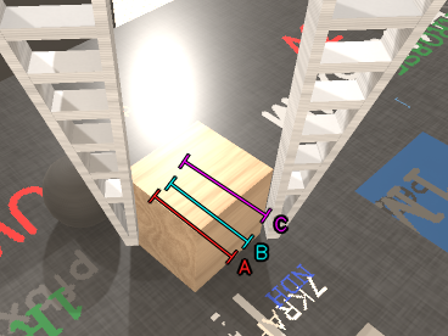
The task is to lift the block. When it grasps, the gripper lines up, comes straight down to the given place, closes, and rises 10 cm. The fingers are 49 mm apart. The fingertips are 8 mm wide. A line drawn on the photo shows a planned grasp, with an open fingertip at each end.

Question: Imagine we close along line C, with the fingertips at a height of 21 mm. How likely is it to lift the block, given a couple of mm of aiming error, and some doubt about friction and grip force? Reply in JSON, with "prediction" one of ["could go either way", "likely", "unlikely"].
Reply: {"prediction": "likely"}
